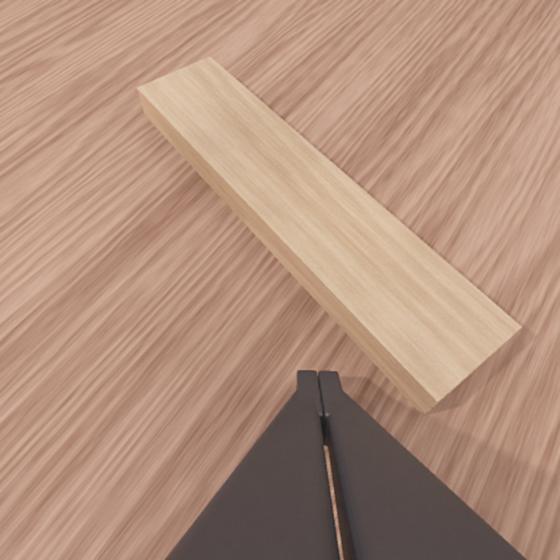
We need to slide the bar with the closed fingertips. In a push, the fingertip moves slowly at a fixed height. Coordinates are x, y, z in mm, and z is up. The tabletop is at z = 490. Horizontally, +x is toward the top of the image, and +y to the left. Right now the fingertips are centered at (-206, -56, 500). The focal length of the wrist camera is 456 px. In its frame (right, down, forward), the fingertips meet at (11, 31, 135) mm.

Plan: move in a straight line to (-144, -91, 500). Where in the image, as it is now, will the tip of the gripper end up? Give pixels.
(405, 219)

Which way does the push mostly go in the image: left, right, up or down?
up

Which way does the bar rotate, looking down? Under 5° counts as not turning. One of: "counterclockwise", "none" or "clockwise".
counterclockwise
